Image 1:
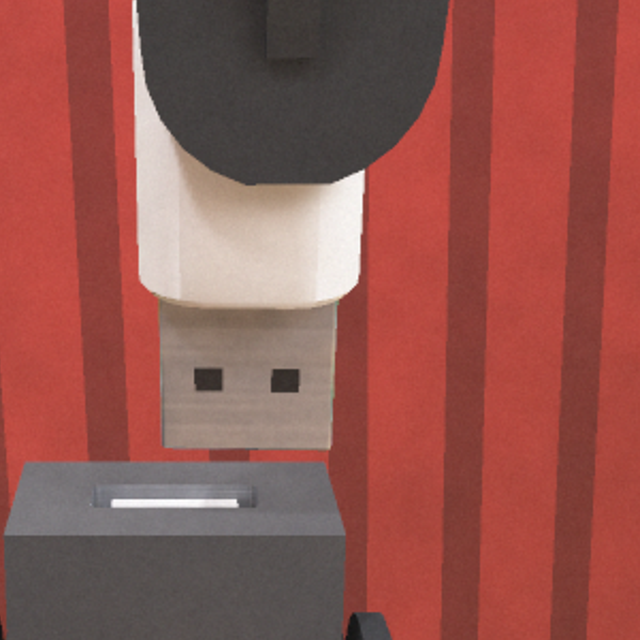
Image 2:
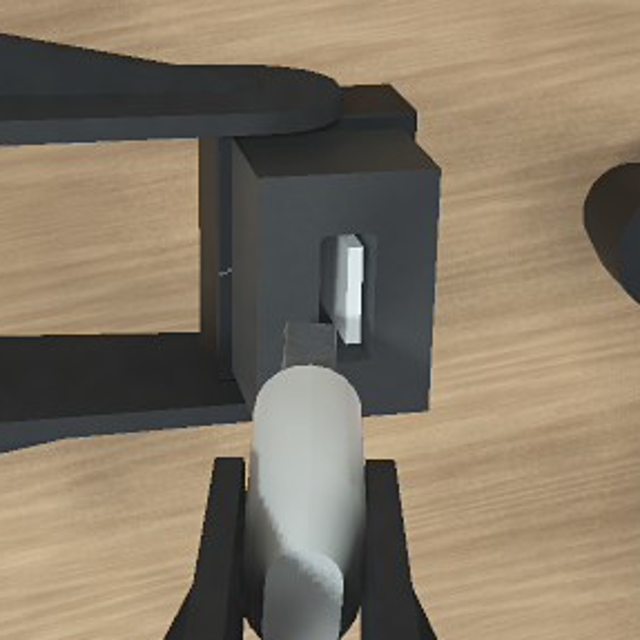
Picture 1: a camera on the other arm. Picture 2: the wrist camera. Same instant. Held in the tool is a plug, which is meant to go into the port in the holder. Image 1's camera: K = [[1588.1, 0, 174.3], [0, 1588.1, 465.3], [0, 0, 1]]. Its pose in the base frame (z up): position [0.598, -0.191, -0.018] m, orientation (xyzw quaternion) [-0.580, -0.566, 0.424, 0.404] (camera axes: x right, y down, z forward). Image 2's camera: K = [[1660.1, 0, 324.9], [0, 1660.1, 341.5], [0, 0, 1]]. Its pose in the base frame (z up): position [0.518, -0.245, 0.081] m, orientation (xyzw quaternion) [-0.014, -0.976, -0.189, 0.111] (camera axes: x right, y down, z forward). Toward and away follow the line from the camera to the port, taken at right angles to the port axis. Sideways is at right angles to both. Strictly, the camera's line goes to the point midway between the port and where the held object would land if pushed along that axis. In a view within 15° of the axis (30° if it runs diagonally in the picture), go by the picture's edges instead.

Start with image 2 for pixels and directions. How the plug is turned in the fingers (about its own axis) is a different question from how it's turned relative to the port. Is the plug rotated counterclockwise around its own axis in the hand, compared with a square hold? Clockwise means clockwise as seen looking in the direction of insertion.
No
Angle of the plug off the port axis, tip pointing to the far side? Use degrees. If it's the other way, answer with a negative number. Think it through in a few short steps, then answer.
Tip at (306, 383)
30 mm back along its center line: (303, 555)
If it were straight, that would be at (395, 556)
The difference has a component of 40.1 px to the near side
At about 11.47 px/mm, that's 40.1 / 11.47 = 3.5 mm
Its rear end leans asin(3.5 / 30) = 7° that way, so its tip points to the far side
Final answer: 7
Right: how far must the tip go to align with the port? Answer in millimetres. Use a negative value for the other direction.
7.0
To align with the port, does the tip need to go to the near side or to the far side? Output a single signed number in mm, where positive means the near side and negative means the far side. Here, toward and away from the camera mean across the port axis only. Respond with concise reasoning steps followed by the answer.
Image 2: tip at (306, 383), port at (346, 299)
Image 1: tip at (246, 435), port at (174, 496)
Let g be the gap along the axis, d the offset away from image 2's camera, and s the offset to the right in image 2
s ≈ -7.0 mm
In image 2 it looks 4.4 mm out along the axis: 0.44 g + 0.89 d + 0.05 s = 4.4
In image 1 it looks 4.4 mm out along the axis: 0.94 g + 0.16 d + 0.29 s = 4.4
Solving: g = 6.5 mm, d = 2.1 mm
Final answer: 2.1
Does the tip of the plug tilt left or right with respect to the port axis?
Right
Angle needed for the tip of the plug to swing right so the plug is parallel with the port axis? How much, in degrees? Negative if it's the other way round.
-11
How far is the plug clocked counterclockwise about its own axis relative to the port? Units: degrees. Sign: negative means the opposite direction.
-3
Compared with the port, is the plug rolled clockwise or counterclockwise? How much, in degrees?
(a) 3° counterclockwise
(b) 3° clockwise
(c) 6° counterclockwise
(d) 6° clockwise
b
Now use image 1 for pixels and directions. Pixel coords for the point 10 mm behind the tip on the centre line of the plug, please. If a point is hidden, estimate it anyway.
(248, 309)
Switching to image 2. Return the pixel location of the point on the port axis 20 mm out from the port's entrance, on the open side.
(405, 392)
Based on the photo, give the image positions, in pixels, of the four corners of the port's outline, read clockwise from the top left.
(320, 236), (376, 233), (372, 360), (317, 365)
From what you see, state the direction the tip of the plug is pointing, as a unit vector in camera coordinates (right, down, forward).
[0.00, -0.39, 0.92]
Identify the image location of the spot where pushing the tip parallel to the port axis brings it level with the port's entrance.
(291, 354)
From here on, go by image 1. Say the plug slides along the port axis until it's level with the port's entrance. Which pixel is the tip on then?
(245, 519)
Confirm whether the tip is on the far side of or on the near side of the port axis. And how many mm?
5.0 mm to the near side
